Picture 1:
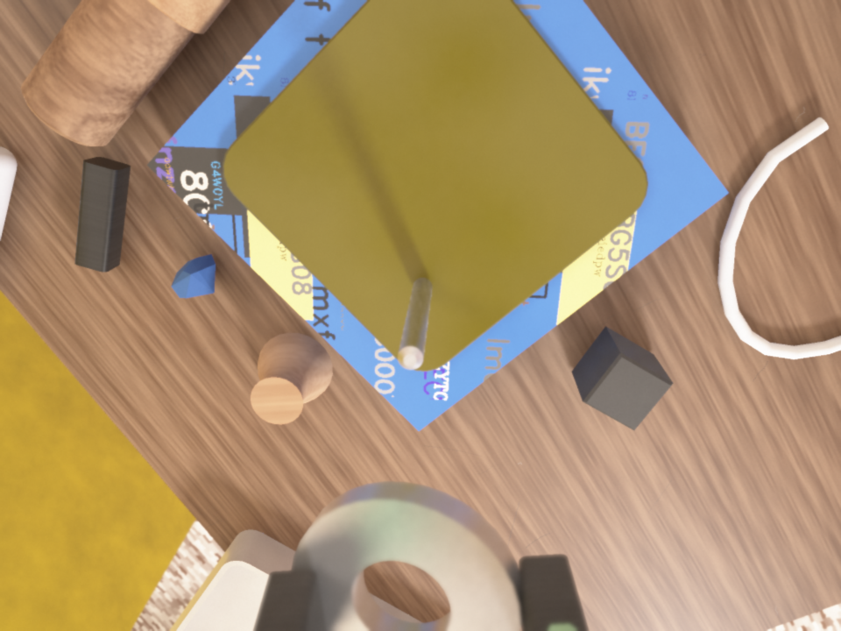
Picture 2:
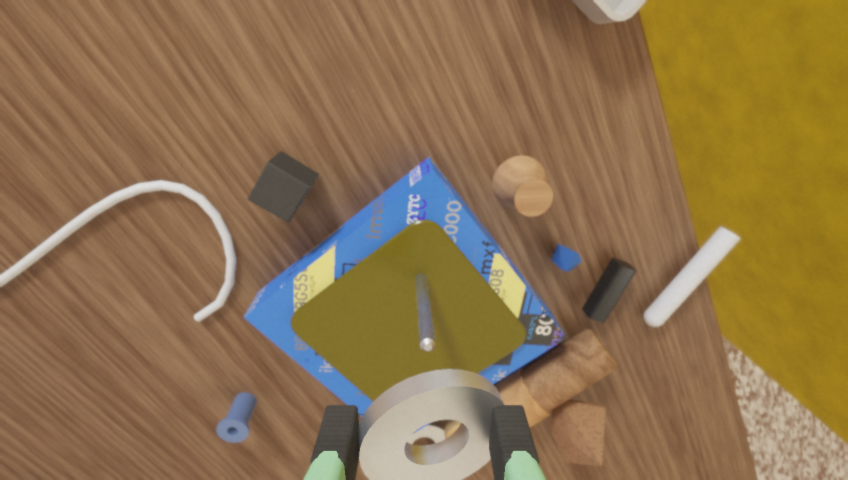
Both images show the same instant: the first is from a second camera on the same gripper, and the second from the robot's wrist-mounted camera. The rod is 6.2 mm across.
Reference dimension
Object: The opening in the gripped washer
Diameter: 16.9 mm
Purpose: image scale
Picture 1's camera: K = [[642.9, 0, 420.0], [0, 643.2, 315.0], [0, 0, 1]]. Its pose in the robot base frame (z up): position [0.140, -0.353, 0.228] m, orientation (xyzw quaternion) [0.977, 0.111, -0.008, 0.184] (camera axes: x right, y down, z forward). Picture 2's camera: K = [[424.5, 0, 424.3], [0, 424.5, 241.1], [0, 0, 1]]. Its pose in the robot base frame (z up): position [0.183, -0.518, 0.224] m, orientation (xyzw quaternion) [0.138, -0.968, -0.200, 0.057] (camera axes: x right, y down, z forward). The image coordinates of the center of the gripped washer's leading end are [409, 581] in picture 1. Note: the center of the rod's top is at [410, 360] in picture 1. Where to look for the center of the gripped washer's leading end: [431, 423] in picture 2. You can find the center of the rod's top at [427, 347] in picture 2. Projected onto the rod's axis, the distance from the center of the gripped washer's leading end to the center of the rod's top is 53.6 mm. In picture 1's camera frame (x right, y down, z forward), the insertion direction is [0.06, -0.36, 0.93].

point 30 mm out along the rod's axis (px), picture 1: [398, 425]
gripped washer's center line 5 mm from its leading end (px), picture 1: [401, 601]
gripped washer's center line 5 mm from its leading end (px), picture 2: [436, 440]
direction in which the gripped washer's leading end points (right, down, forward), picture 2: [-0.24, -0.47, 0.85]
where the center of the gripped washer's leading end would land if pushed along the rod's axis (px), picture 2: [421, 310]
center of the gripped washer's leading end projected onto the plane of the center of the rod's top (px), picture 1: [425, 422]
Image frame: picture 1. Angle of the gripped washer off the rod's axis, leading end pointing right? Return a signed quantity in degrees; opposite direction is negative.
11.5
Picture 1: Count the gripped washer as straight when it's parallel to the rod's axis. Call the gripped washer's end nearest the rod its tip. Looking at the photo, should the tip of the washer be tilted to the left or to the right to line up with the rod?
To the left.
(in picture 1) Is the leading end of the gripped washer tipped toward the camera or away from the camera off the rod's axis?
away
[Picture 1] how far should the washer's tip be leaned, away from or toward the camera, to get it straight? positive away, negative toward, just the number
-3.1°
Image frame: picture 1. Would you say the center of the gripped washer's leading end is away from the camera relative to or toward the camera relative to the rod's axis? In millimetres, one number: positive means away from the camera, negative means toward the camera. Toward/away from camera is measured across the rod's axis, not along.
16.2
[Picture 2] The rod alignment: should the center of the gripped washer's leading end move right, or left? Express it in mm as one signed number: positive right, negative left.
1.1
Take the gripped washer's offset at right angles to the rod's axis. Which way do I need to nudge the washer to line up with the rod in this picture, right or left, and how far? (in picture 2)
Right, 1.1 mm
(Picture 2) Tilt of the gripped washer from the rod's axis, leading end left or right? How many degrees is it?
left, 10.2 deg
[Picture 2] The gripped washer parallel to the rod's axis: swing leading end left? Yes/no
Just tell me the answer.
no
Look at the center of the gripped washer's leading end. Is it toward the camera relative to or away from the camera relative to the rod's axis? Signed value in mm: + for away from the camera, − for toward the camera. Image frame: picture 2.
-17.2
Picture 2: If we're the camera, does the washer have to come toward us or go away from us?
away from us
